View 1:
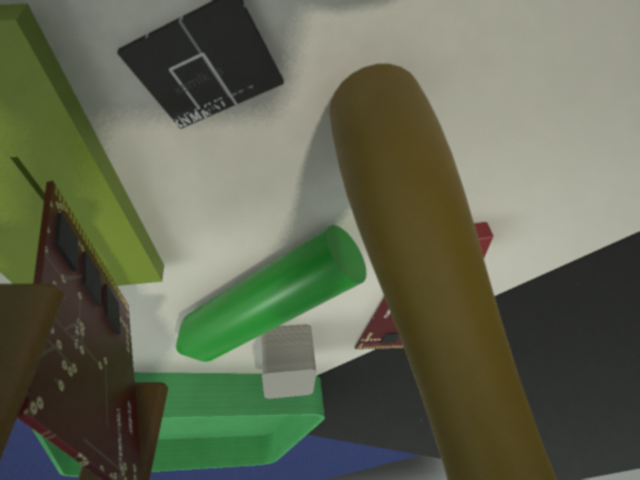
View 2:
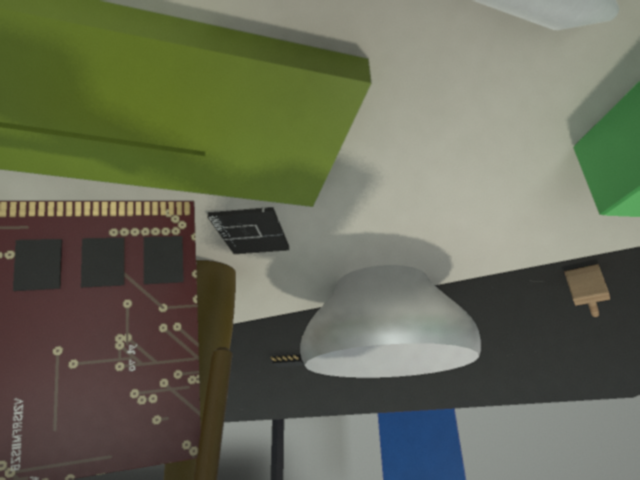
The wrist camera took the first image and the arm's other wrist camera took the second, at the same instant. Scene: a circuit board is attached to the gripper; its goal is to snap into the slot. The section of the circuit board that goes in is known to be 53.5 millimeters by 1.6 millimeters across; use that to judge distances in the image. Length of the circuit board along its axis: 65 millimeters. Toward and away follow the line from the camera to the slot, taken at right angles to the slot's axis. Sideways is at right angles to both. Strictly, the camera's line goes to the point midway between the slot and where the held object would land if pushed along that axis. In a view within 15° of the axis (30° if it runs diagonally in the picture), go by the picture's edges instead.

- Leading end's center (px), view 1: [93, 252]
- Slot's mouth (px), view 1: [63, 223]
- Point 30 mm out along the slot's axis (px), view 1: [34, 307]
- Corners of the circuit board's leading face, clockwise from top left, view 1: [47, 183], [54, 182], [127, 302], [123, 304]
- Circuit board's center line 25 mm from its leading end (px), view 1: [94, 316]
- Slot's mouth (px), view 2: [91, 137]
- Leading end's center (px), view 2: [84, 201]
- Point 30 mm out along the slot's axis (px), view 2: [59, 247]
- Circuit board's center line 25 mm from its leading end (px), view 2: [82, 300]
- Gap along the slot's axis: 11.7 mm
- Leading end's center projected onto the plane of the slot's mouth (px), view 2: [95, 164]
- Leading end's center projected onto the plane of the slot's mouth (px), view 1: [101, 222]
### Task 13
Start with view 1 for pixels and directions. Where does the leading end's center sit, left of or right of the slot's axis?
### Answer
Right
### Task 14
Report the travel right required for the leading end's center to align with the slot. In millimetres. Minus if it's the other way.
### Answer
-10.1
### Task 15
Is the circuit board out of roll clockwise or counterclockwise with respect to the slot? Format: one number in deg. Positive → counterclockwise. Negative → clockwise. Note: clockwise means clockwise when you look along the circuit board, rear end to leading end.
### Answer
0
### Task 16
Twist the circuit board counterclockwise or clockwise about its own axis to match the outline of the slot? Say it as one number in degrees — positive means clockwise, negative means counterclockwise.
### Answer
0
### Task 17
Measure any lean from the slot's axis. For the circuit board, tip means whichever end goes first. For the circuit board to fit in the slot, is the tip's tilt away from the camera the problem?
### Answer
Yes
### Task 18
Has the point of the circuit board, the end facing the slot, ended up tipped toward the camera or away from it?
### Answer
Away from it
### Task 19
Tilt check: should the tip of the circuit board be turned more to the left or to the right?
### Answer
right
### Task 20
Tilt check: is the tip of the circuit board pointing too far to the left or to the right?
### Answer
left
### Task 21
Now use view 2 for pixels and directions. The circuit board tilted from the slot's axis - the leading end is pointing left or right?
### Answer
Left
